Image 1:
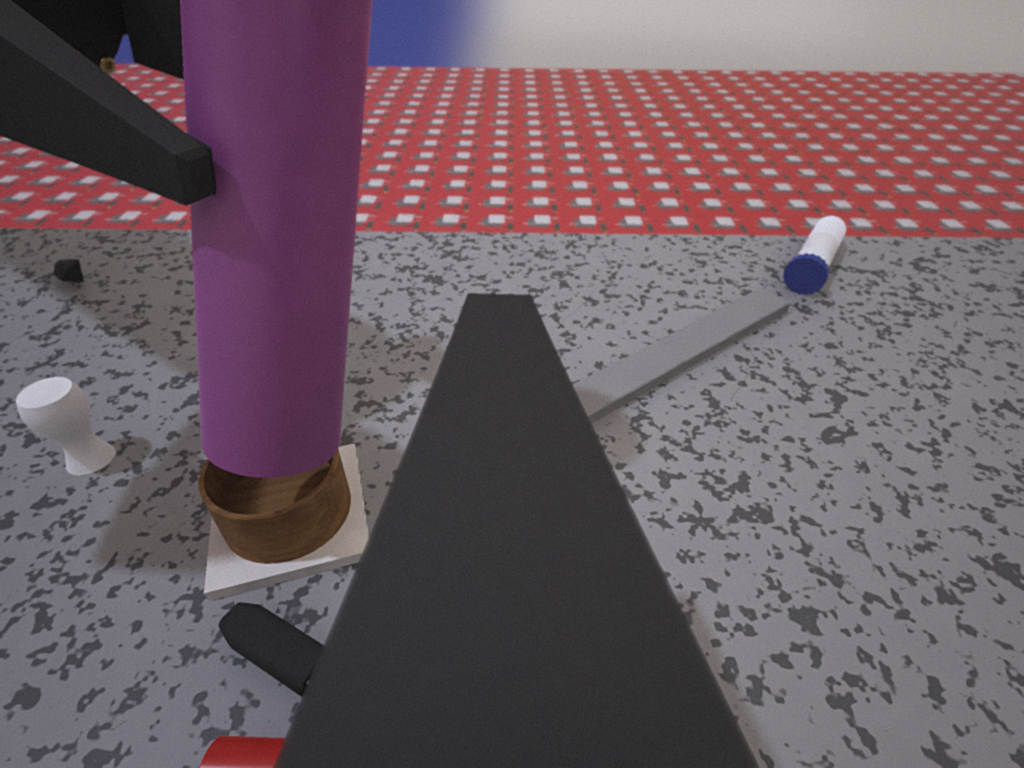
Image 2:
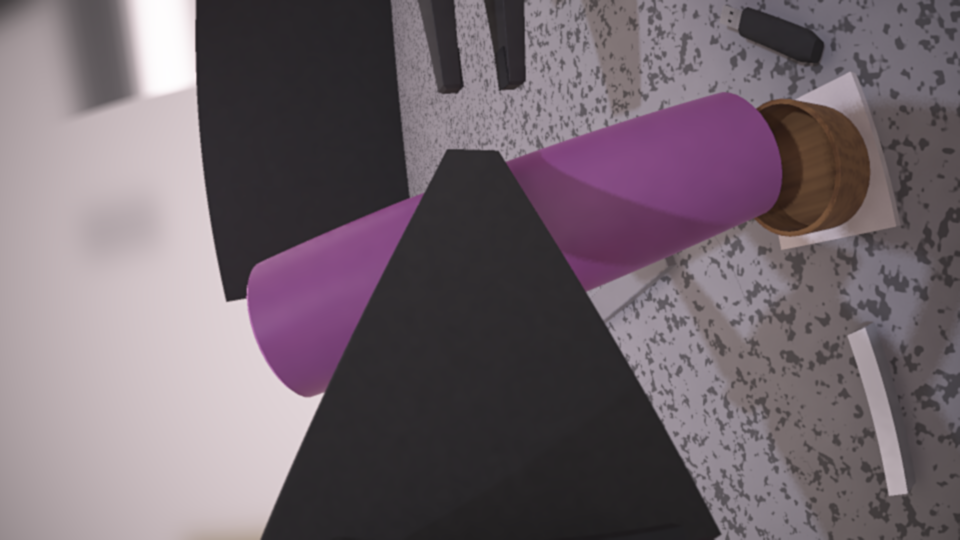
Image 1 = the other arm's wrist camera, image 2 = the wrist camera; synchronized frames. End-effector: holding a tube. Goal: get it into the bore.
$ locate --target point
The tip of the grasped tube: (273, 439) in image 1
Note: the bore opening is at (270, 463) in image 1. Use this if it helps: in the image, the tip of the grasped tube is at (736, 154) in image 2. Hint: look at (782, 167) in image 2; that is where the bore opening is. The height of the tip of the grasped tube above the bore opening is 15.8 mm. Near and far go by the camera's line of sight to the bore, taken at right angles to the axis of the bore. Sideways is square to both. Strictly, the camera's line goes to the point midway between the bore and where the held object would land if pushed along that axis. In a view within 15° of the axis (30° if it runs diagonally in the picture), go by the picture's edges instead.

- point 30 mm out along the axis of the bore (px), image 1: (243, 396)
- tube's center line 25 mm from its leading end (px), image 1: (275, 366)
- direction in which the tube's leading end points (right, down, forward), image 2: [0.93, -0.36, 0.03]

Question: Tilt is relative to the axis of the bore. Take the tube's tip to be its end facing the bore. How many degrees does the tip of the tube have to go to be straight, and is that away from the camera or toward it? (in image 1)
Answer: 7.5°, away from the camera

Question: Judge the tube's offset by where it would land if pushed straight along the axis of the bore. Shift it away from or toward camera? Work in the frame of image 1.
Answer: Away

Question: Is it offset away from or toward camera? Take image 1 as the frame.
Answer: Toward
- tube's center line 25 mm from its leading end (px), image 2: (672, 178)
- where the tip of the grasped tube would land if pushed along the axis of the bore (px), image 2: (766, 154)

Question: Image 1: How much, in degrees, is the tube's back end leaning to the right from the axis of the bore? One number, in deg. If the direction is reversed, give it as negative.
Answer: 16.7

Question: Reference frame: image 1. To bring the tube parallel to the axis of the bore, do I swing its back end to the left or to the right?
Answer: left
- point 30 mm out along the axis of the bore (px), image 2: (723, 169)
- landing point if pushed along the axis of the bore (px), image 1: (286, 473)

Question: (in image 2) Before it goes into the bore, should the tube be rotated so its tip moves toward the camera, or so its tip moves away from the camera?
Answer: It should be rotated so its tip moves away from the camera.
